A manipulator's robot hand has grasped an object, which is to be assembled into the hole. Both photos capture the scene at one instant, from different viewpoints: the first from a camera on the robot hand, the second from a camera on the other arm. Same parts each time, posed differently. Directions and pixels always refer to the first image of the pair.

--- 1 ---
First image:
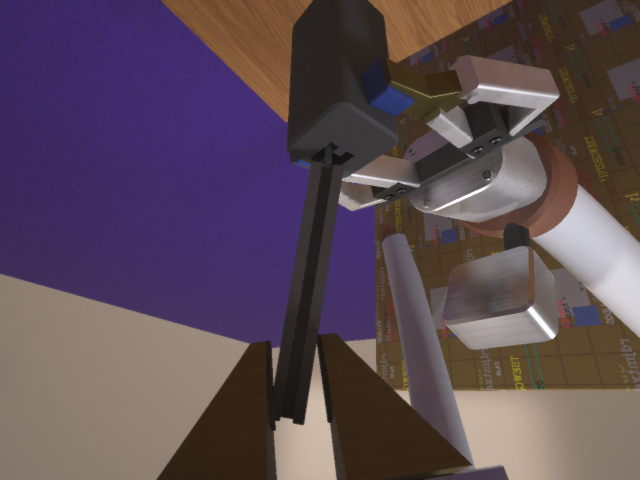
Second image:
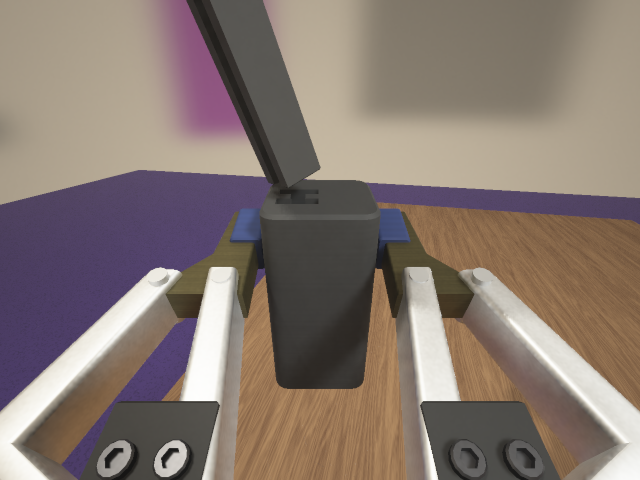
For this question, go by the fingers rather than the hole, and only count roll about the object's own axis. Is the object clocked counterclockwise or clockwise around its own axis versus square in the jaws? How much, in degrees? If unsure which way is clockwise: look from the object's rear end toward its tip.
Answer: 4.3° counterclockwise
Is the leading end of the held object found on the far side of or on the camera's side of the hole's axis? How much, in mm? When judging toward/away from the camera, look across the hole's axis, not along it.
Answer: 0.4 mm to the camera's side
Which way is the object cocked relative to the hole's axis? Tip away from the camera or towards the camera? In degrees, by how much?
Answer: 16.5° towards
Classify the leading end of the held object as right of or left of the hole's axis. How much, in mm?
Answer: 1.9 mm left
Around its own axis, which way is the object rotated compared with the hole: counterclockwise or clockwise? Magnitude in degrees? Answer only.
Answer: 37.5° counterclockwise
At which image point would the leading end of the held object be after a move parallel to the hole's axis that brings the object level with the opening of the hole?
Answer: [327, 156]

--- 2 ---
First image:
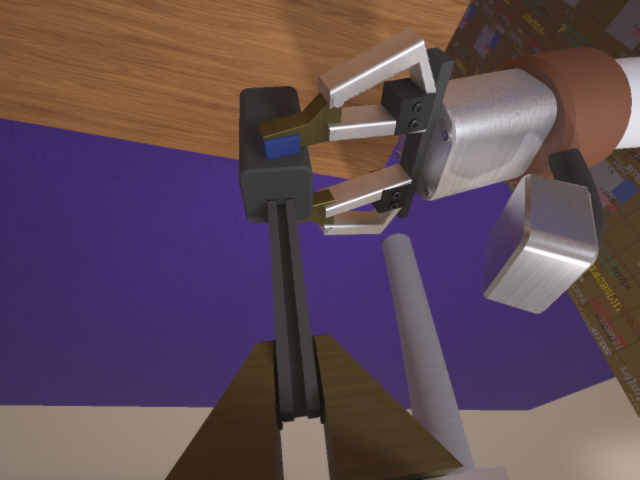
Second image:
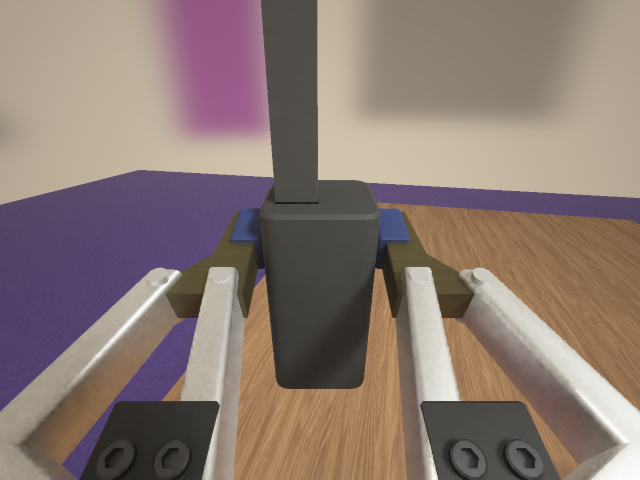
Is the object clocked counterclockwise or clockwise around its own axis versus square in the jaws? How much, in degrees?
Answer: 0.0°
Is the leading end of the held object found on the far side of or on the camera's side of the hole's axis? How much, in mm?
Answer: 0.0 mm
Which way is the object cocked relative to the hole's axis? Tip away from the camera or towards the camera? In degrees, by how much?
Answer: 0.0°
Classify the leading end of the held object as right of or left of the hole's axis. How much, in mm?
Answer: 0.0 mm
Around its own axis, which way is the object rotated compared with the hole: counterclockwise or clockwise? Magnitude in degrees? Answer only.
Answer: 0.0°
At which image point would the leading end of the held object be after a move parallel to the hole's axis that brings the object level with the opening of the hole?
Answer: [281, 208]
